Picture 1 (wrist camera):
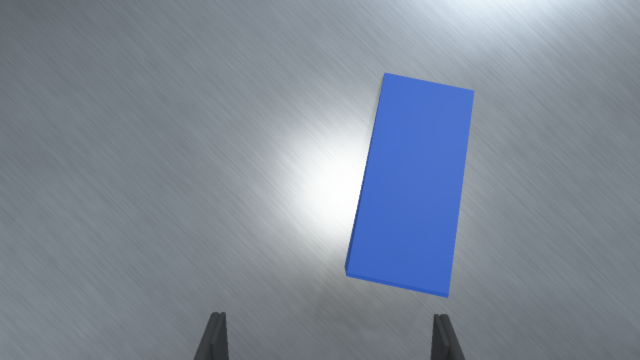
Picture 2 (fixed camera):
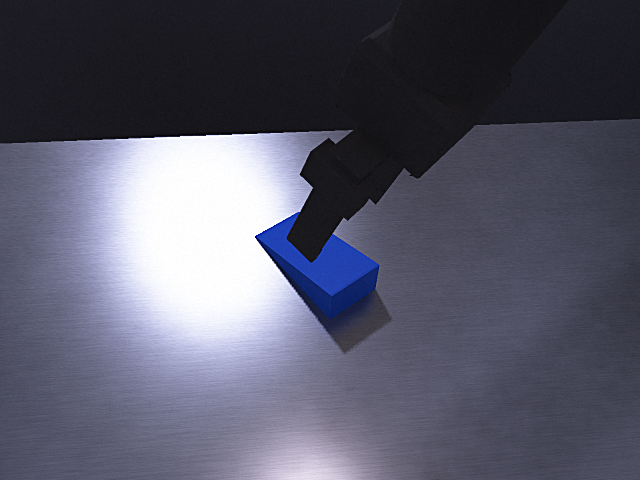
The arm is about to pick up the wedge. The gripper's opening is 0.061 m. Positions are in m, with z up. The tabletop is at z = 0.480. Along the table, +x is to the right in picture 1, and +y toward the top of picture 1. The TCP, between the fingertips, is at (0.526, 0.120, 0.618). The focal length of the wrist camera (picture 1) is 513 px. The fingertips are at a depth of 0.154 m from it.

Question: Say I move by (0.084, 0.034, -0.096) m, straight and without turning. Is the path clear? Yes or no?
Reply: Yes

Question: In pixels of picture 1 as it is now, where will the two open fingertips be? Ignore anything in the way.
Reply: (439, 218) and (565, 218)

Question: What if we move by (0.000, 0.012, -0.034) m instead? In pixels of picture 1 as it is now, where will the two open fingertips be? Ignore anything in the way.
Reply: (246, 283) and (412, 285)

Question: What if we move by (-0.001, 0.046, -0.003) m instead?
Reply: (228, 192) and (425, 192)

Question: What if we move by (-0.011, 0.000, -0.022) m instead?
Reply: (209, 325) and (386, 326)

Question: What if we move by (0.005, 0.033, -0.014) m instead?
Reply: (252, 230) and (438, 231)

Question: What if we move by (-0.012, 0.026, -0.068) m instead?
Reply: (231, 238) and (371, 239)
